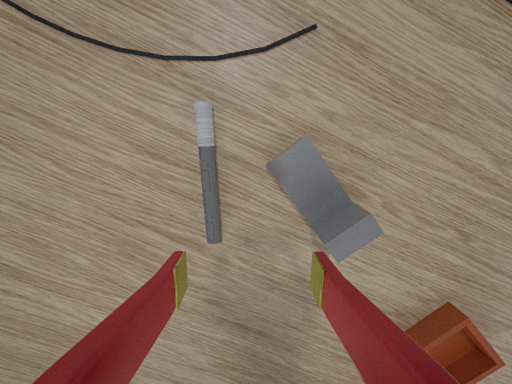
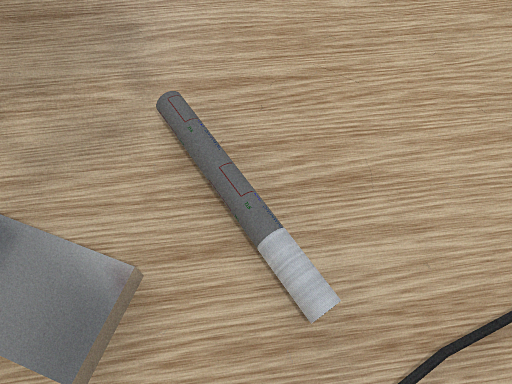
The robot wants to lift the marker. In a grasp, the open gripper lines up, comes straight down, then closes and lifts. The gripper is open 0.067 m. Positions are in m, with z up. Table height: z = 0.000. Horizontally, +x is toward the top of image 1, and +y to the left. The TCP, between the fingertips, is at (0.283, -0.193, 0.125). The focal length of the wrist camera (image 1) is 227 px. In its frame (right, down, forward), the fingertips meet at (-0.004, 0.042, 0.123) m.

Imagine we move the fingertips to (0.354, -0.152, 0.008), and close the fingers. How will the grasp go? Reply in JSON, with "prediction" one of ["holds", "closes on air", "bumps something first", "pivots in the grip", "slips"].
{"prediction": "holds"}

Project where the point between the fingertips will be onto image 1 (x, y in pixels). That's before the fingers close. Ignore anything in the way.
(208, 136)

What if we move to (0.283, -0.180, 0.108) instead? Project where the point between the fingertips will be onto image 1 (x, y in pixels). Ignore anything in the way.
(228, 254)

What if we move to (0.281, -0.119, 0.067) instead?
(155, 231)

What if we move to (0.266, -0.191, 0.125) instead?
(246, 296)

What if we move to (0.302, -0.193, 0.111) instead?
(249, 225)
